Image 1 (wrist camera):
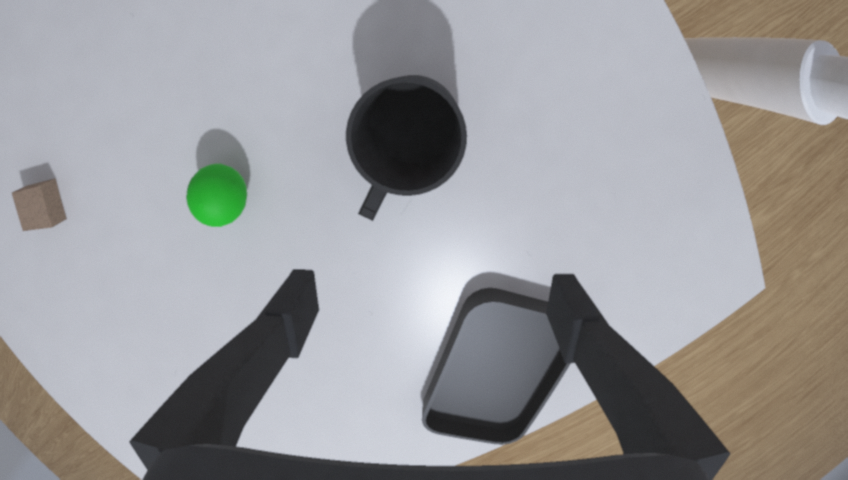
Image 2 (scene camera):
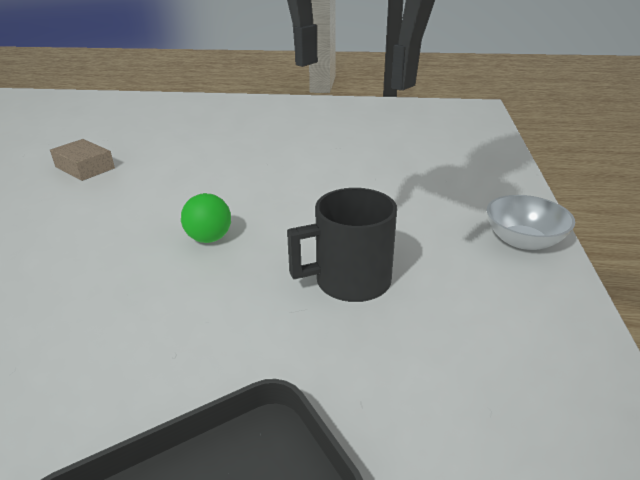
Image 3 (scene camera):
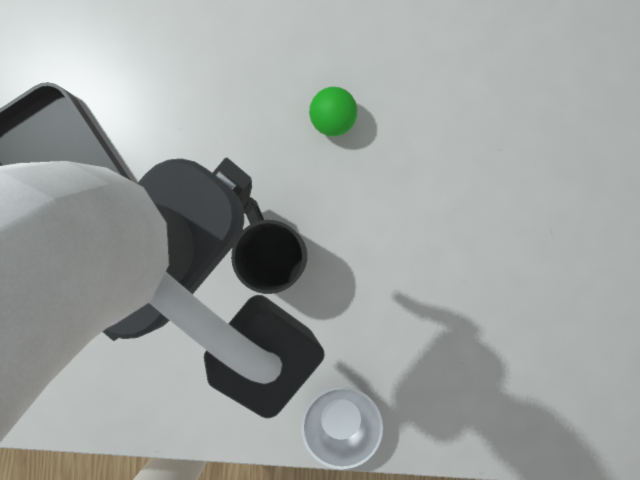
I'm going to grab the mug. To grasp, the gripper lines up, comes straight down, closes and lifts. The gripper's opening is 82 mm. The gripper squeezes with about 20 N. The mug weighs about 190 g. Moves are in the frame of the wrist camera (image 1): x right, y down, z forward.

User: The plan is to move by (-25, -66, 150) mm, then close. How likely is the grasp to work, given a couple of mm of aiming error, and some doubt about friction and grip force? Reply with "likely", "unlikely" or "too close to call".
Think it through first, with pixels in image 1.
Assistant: Open fingertips: (337, 173) and (451, 174)
Their height above the table: 48 mm
Way in: clear.
The fingers overlap it by 34 mm from their tips.
Width at the pads: 36 mm
Once gripped, the pads press on it head-on.
Weight: about 190 g
Center of mass: (406, 134), 27 mm horizontally from the middle of where it's gripped
The pads can hold that.
Answer: likely

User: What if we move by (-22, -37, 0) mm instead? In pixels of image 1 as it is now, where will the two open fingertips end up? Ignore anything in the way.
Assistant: (260, 187) and (488, 188)

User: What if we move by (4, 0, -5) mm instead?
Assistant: (324, 292) and (563, 296)
